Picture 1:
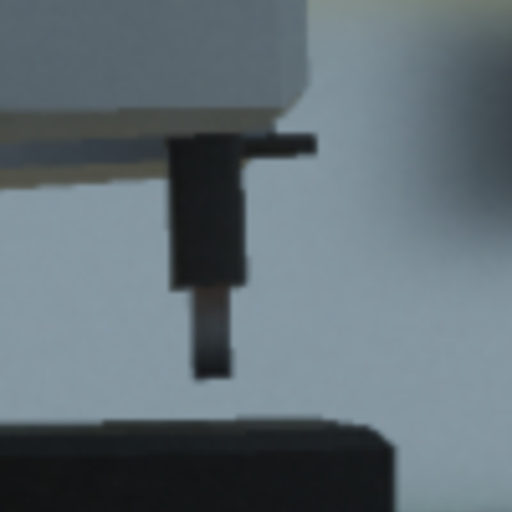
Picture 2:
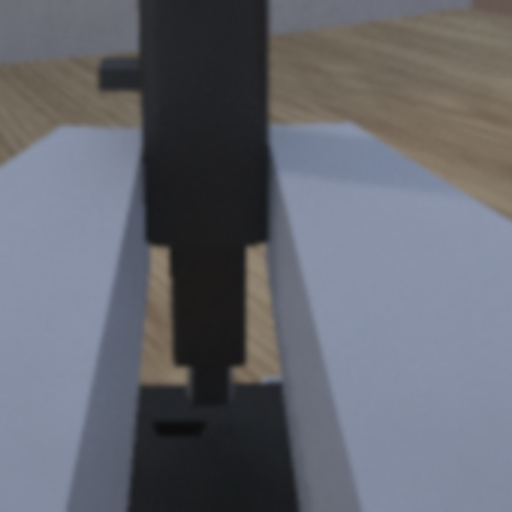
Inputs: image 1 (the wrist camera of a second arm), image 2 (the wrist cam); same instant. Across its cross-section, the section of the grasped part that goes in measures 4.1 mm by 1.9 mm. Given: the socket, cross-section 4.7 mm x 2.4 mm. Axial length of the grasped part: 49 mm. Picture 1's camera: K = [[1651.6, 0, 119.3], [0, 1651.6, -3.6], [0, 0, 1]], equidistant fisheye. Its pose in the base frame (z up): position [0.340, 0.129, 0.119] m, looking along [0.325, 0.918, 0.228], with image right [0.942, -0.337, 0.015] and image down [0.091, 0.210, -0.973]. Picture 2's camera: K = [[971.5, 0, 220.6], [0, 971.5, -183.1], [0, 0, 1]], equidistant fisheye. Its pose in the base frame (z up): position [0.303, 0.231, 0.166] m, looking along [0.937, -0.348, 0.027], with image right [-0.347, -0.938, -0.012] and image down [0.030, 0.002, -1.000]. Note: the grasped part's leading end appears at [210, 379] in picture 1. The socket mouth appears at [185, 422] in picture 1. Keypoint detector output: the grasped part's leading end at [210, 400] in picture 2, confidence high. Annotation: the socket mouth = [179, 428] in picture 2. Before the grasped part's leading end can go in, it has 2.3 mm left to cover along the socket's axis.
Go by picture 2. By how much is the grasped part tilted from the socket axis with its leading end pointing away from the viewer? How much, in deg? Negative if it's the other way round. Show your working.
If it were straight, the grasped part would be seen about 56° from end-on
It's seen about 55° from end-on
Its tail end leans 56 - 55 = 1° toward the viewer, so its leading end points away from the viewer
Final answer: 1
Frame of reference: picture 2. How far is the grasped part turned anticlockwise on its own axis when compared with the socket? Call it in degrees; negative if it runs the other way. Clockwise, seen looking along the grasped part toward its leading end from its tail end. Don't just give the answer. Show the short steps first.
Across its leading end, its midline runs from [187, 400] to [233, 399]
Matched to the socket, that would run from [187, 400] to [233, 399]
So it's rolled about 0°
Final answer: 0
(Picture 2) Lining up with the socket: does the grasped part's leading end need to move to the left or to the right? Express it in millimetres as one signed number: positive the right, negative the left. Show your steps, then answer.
Leading end at [210, 400], socket at [179, 428]
Gap along the axis ≈ 2.3 mm
Pushed straight in, it lands at [211, 420]
Its miss has a component of 32.2 px to the right
Scale that way ≈ 11.69 px/mm
Offset = 32.2 / 11.69 = 2.8 mm
Final answer: -2.8
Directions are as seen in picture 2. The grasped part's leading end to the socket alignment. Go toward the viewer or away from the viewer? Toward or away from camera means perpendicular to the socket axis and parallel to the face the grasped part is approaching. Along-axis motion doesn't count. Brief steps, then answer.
Picture 2: leading end at [210, 400], socket at [179, 428]
Picture 1: leading end at [210, 379], socket at [185, 422]
Let g be the gap along the axis, d the offset away from picture 2's camera, and s the offset to the right in picture 2
s ≈ 2.8 mm
In picture 2 it looks 2.5 mm out along the axis: 0.81 g + 0.59 d - 0.01 s = 2.5
In picture 1 it looks 1.3 mm across the axis (right is positive): 1.0 d + 0.07 s = 1.3
Solving: g = 2.3 mm, d = 1.1 mm
Final answer: toward
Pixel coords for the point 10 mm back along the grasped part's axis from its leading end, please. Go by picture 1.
[204, 185]
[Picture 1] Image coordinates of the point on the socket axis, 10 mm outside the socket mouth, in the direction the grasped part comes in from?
[182, 234]
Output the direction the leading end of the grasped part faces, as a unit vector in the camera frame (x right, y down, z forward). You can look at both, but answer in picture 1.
[0.03, 0.97, -0.23]
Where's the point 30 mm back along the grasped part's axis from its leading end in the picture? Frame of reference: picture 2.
[204, 75]
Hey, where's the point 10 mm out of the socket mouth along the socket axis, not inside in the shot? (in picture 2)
[175, 333]
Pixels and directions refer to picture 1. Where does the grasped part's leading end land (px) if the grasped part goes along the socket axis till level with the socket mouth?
[211, 423]
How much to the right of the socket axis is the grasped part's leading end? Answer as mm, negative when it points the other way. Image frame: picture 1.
1.3
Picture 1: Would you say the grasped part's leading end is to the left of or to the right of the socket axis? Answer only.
right
